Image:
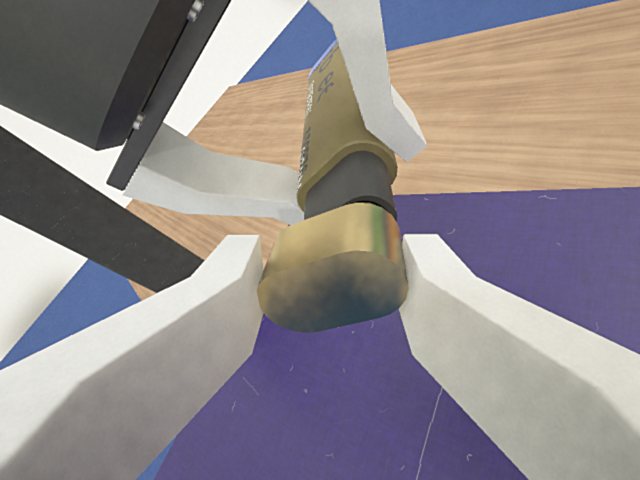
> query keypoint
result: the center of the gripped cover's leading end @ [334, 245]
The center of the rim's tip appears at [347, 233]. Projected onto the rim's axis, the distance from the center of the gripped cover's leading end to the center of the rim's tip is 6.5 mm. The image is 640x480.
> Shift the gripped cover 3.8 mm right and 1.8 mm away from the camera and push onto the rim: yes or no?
No. Swing the gripped cover's rear end 5° right and 9° away from the camera, pivoting on its leading end. Roll it 22° counterclockwise, as seen from its rear end. Then make that move, and push it straight on.

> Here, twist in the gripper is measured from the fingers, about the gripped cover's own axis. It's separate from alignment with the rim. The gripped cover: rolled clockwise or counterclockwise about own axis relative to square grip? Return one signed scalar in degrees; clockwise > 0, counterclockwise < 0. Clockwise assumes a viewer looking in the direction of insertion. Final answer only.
-25

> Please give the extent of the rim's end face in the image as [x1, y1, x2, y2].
[301, 195, 396, 264]

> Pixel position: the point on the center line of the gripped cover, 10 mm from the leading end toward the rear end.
[331, 269]

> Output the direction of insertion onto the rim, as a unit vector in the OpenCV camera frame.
[0.02, -0.72, 0.69]

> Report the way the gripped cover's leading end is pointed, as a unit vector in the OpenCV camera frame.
[0.11, -0.61, 0.79]

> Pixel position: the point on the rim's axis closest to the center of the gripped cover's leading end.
[348, 249]

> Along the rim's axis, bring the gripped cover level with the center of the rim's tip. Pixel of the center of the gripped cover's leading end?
[334, 229]

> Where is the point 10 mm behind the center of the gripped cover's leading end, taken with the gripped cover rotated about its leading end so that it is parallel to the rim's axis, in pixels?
[335, 273]
